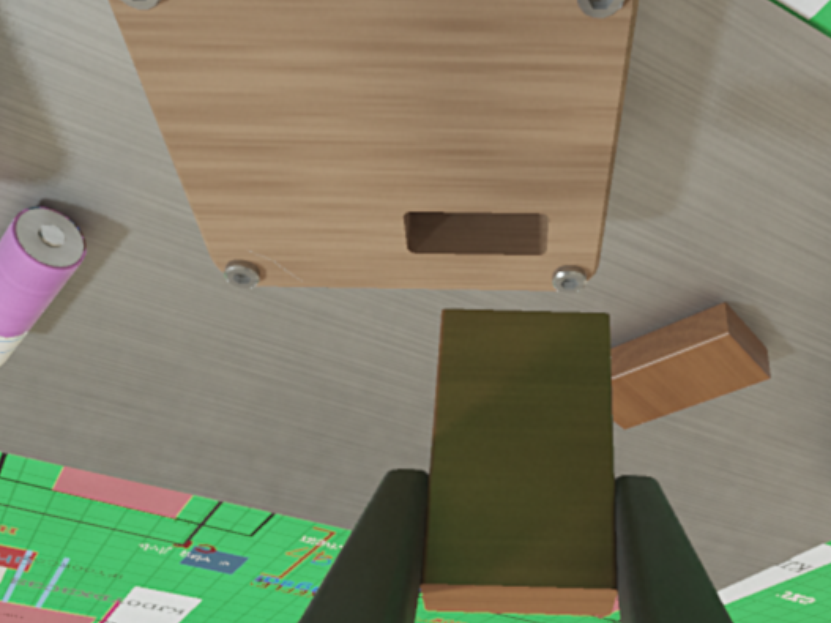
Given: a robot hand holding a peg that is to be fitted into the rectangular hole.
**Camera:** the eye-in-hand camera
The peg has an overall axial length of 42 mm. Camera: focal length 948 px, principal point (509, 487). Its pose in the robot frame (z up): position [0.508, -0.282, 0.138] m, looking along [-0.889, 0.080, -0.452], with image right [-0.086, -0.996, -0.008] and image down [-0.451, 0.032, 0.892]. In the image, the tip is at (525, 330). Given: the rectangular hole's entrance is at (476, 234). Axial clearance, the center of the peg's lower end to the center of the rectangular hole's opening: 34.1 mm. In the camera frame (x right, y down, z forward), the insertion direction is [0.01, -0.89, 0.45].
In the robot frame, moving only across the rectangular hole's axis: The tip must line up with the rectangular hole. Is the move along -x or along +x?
-x

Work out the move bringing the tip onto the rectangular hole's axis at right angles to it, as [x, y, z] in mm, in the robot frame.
[-17.2, 9.9, 0.0]

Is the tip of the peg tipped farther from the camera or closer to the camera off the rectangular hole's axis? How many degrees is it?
farther, 1°

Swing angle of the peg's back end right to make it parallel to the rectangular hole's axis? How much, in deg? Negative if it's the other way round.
1

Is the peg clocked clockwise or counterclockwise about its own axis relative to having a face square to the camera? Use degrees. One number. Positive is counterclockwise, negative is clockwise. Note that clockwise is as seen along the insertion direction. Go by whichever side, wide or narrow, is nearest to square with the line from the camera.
0

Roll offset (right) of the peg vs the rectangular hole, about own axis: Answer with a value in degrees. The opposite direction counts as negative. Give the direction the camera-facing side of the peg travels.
0

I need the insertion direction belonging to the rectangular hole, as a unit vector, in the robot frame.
[0.00, 0.00, -1.00]

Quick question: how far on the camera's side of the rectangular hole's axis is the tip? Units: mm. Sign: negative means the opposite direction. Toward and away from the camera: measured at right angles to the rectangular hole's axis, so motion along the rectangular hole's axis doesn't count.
18.2

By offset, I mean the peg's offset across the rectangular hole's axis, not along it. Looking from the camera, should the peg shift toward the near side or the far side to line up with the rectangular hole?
Far side

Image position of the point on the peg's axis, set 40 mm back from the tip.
(518, 589)

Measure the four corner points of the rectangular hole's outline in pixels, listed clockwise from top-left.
(402, 211), (549, 213), (546, 255), (407, 253)

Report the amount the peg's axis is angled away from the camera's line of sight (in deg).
53°

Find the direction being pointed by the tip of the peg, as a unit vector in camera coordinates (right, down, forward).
[0.03, -0.88, 0.47]

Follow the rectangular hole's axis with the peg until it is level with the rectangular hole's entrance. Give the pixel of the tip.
(525, 157)
